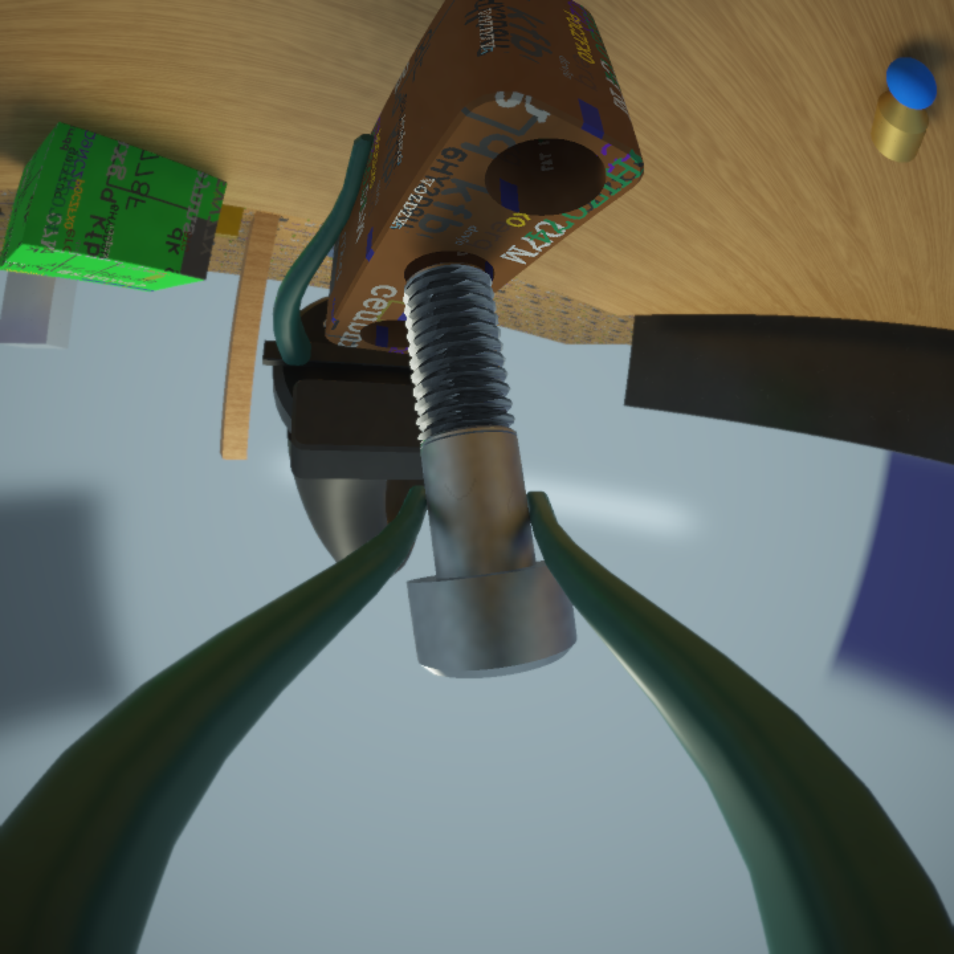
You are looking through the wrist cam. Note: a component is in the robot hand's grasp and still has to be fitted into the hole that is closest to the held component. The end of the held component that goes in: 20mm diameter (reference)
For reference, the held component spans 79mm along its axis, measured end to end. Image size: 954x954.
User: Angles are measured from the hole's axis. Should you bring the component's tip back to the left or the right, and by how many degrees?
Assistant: The right, 7°

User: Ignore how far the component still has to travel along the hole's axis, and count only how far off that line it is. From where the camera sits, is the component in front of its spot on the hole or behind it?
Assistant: in front

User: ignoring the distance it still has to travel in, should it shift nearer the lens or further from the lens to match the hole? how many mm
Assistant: further from the lens, 4 mm

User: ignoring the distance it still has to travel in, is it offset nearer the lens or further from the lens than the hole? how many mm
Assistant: nearer the lens, 4 mm

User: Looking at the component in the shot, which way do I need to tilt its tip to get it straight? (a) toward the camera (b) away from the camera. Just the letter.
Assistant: a

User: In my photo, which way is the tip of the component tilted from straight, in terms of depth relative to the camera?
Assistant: Away from the camera
